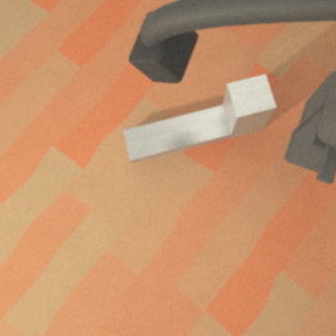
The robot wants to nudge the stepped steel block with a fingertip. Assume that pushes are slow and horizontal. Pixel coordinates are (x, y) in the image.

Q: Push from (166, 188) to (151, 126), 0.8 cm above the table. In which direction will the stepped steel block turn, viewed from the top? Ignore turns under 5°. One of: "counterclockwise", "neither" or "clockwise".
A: clockwise
